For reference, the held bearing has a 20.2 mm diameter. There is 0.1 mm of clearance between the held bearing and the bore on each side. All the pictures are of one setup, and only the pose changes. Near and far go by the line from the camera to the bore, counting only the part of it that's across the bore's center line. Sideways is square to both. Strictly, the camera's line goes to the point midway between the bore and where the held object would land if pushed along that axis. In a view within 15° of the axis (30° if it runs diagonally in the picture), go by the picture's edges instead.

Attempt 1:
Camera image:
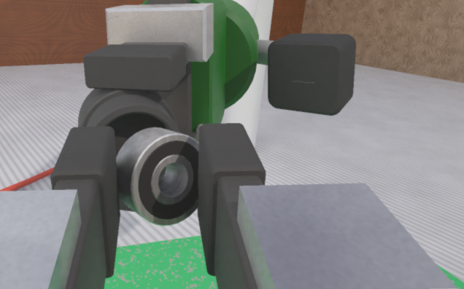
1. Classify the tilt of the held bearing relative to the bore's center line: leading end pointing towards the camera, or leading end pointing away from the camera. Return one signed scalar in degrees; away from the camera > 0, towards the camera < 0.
+3.5

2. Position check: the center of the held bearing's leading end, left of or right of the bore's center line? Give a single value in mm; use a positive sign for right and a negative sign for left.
+2.1

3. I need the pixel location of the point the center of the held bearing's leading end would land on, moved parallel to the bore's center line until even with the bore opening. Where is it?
(146,156)

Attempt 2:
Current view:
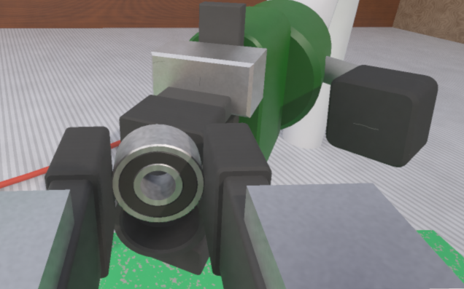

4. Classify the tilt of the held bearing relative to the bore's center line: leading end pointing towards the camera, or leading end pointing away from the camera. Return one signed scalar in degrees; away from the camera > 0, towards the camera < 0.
0.0

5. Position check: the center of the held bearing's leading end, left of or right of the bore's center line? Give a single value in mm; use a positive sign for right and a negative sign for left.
-0.5

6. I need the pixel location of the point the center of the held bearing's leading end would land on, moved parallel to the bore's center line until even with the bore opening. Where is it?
(157,160)

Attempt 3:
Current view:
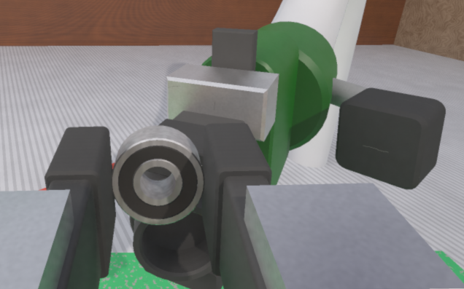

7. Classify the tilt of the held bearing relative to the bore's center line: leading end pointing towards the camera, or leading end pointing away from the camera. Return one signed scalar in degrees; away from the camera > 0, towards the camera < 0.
+7.5

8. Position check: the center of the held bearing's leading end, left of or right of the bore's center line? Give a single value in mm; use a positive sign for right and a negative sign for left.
-4.3

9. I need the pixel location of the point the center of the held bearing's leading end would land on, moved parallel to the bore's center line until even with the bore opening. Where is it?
(157,162)

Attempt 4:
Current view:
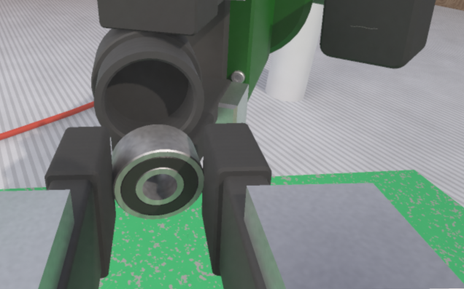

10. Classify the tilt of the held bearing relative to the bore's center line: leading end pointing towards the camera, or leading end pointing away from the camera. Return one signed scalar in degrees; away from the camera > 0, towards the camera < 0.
-5.0

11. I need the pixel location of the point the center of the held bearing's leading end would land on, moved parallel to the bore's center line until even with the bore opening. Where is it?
(153,155)

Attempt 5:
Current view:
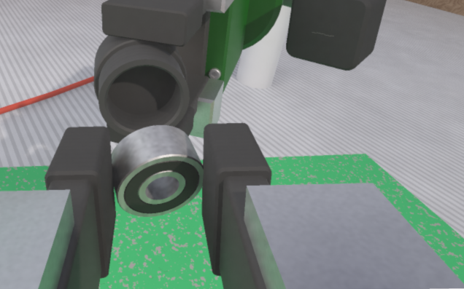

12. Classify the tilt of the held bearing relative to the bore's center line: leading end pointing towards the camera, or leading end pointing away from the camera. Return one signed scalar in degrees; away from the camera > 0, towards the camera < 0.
-9.9

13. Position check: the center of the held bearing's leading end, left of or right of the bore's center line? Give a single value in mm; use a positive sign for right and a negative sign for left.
-1.0

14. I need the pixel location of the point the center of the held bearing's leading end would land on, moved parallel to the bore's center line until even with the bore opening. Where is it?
(143,115)

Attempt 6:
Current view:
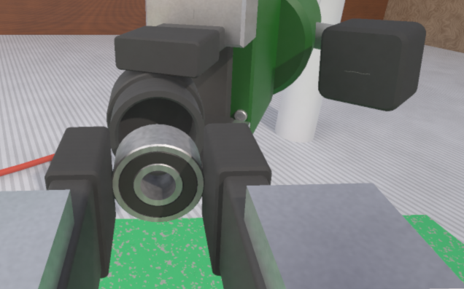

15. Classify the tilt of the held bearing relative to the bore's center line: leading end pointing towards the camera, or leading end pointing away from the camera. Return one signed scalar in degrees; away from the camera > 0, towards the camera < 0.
-2.2

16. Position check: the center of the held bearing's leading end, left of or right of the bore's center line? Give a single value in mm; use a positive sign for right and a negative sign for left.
-0.4

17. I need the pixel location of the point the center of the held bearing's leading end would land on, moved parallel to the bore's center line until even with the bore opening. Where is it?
(156,145)

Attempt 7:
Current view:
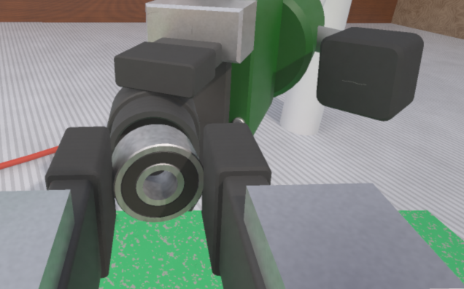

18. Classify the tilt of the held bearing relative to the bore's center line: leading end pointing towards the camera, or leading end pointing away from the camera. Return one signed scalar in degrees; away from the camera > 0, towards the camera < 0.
0.0

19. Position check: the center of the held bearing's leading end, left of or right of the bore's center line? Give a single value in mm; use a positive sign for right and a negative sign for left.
-0.1

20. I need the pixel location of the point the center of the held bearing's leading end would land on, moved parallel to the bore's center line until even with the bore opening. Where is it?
(153,138)
